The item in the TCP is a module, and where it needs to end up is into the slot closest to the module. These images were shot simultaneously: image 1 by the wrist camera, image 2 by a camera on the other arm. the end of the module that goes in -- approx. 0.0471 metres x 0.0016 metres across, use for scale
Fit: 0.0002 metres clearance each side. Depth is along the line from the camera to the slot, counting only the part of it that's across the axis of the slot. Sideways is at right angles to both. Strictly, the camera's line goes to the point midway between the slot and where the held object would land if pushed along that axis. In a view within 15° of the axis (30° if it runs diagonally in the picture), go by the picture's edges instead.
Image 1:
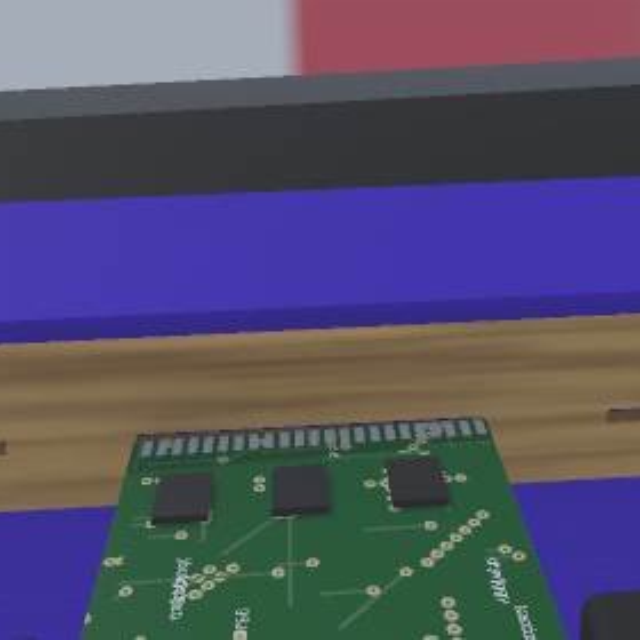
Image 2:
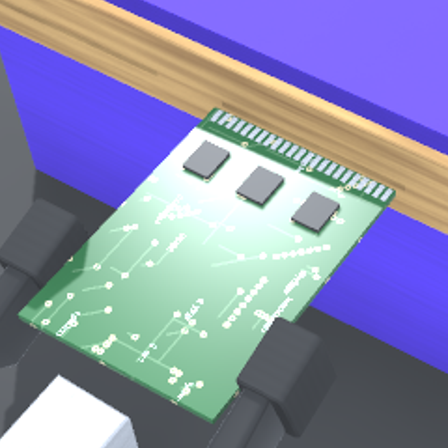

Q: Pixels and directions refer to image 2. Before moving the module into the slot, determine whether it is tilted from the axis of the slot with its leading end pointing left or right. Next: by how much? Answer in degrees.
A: right, 2°
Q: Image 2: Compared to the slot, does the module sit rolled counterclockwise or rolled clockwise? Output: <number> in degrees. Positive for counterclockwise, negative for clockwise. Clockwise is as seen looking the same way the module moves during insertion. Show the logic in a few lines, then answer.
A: Across its leading end, its midline runs from (217, 109) to (394, 191)
Matched to the slot, that would run from (217, 107) to (394, 193)
So it's rolled about 1° counterclockwise
So: 1
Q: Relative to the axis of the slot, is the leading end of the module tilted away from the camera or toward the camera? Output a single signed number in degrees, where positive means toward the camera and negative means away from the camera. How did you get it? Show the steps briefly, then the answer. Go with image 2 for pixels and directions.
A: If it were straight, the module would be seen about 59° from end-on
It's seen about 57° from end-on
Its back end leans 59 - 57 = 2° toward the camera, so its leading end points away from the camera
So: -2
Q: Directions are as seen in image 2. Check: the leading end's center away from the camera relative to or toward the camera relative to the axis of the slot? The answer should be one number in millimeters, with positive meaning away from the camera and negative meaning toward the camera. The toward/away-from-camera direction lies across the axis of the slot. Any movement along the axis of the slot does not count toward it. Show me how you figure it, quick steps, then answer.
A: Image 2: leading end at (304, 149), slot at (311, 145)
Image 1: leading end at (311, 434), slot at (310, 432)
Let g be the gap along the axis, d the offset away from image 2's camera, and s the offset to the right in image 2
s ≈ -0.7 mm
In image 2 it looks 1.8 mm out along the axis: 0.86 g + 0.51 d = 1.8
In image 1 it looks 0.0 mm across the axis (right is positive): -0.46 d + 0.89 s = 0.0
Solving: g = 2.9 mm, d = -1.4 mm
So: -1.4
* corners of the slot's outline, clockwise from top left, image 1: (136, 434), (481, 416), (481, 429), (137, 447)
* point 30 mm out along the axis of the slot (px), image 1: (322, 593)
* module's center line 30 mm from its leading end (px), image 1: (317, 590)
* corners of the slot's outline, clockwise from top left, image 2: (221, 101), (404, 185), (404, 191), (222, 106)
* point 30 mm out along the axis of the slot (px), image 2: (234, 241)
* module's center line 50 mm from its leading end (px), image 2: (164, 309)
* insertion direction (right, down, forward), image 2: [0.49, -0.68, 0.54]
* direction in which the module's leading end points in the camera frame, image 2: [0.50, -0.65, 0.57]
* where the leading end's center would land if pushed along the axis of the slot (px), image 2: (311, 141)
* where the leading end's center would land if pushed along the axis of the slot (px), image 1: (310, 422)
